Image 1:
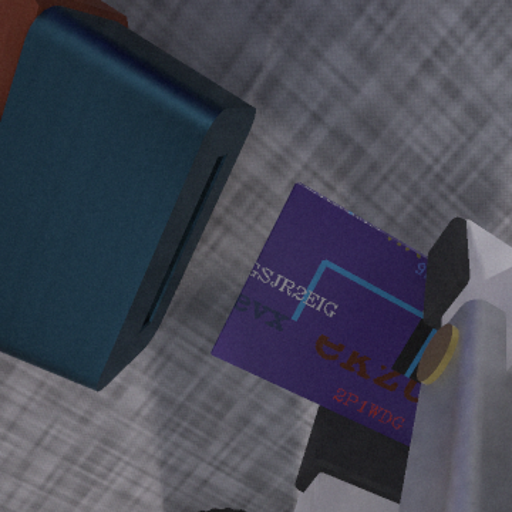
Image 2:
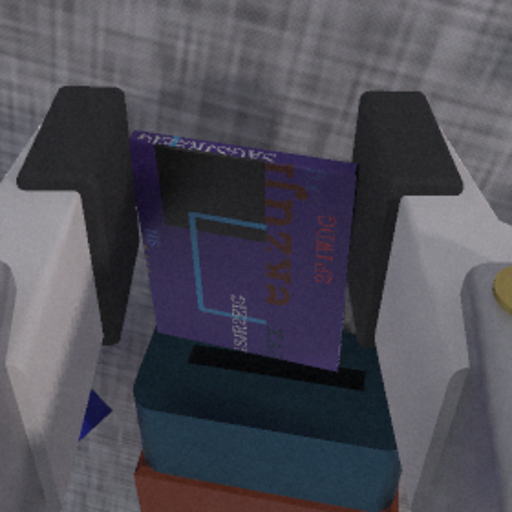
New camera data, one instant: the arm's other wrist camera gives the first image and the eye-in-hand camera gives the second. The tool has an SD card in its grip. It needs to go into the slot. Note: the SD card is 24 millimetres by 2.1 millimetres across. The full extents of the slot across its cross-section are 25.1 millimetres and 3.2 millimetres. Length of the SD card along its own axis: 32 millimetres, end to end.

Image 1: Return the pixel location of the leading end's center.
(252, 270)
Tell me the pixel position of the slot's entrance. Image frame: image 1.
(181, 247)
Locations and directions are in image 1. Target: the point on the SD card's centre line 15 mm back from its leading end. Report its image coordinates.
(363, 327)
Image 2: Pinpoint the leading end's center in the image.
(247, 345)
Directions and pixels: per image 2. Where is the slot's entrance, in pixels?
(276, 365)
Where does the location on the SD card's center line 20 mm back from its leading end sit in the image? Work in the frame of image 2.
(242, 236)
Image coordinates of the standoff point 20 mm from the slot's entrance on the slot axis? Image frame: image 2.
(280, 266)
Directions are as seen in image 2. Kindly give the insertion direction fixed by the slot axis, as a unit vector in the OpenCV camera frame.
[-0.01, 0.81, 0.59]
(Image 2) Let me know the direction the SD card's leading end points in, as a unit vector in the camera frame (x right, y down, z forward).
[0.02, 0.79, 0.61]
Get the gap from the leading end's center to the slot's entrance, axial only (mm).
8.9 mm
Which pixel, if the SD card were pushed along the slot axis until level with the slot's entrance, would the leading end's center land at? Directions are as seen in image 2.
(247, 386)
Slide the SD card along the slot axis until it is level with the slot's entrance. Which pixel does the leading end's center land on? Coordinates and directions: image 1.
(179, 231)
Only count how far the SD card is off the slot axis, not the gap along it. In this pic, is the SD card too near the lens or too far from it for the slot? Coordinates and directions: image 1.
Too near
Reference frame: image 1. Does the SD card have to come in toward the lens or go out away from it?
out
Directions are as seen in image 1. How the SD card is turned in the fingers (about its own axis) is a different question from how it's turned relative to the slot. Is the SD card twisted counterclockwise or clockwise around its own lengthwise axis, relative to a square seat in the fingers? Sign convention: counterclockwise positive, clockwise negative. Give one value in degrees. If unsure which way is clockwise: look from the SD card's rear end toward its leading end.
-15
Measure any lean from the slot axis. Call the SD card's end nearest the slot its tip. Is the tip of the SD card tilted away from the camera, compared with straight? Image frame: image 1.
Yes
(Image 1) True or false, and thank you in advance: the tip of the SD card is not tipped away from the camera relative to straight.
False
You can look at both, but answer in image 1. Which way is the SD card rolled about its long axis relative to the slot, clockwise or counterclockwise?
Clockwise
